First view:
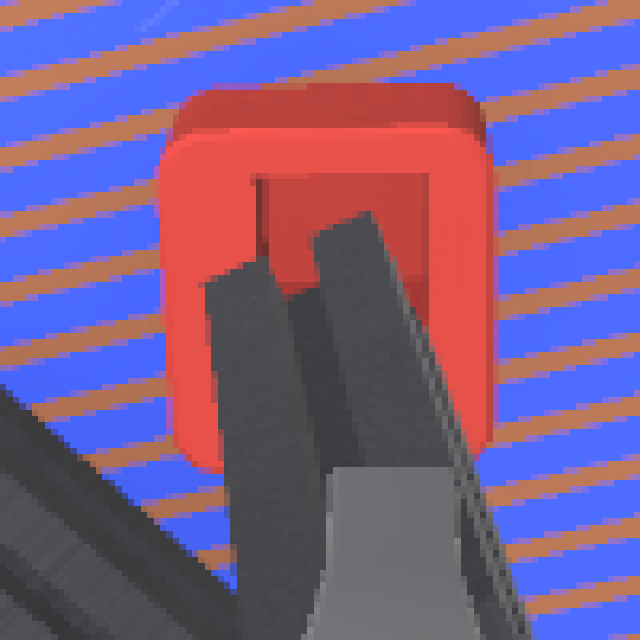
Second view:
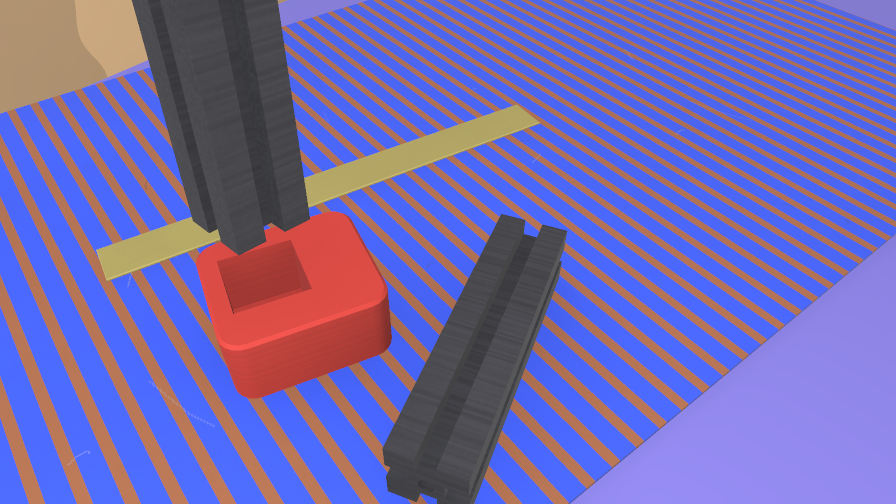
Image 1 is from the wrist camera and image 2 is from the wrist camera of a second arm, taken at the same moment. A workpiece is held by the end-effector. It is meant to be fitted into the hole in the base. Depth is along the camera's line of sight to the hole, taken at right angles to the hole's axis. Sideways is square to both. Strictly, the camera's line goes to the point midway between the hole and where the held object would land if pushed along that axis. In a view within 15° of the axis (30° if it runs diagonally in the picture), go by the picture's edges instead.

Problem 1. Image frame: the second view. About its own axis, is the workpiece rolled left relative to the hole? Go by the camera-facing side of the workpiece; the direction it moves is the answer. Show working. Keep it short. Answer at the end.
Across its tip, its midline runs from (215, 237) to (285, 203)
Matched to the hole, that would run from (209, 230) to (292, 210)
So it's rolled about 22° right
Answer: No
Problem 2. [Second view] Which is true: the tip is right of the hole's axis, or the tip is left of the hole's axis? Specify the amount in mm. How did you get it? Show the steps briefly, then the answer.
Tip at (251, 220), hole at (263, 274)
Gap along the axis ≈ 20.8 mm
Pushed straight in, it lands at (267, 278)
Its miss has a component of 2.8 px right
Scale that way ≈ 3.91 px/mm
Offset = 2.8 / 3.91 = 0.7 mm
Answer: Right, 0.7 mm
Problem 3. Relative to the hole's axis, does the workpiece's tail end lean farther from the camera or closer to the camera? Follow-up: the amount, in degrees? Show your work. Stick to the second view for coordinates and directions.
If it were straight, the workpiece would be seen about 50° from end-on
It's seen about 57° from end-on
Its tail end leans 57 - 50 = 7° farther from the camera, so its tip points closer to the camera
Answer: Farther, 7°
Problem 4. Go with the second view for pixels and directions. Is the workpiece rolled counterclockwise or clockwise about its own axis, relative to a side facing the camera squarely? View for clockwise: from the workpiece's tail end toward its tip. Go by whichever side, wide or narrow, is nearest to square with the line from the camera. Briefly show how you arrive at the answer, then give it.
Across its tip, its midline runs from (215, 237) to (285, 203)
Square to the camera, that would run from (208, 227) to (293, 212)
So it's rolled about 27° counterclockwise
Answer: Counterclockwise
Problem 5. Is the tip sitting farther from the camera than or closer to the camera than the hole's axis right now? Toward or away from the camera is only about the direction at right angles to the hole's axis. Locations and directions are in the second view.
Closer
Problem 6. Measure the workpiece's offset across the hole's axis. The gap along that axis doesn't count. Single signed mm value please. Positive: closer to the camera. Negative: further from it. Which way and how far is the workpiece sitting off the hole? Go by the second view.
1.9
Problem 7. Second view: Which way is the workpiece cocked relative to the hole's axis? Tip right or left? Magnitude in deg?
Left, 2°
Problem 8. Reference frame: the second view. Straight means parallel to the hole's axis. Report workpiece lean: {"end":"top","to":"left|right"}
{"end":"top","to":"right"}
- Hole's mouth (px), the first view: (342, 256)
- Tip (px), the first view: (322, 322)
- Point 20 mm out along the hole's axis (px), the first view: (339, 314)
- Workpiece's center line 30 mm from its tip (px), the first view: (351, 443)
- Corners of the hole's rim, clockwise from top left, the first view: (253, 175), (427, 172), (429, 334), (260, 337)
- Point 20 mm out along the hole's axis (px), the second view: (248, 218)
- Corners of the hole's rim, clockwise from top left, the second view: (216, 261), (290, 239), (312, 288), (233, 313)
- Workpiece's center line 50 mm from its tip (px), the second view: (207, 11)
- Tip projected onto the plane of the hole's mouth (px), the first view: (327, 261)
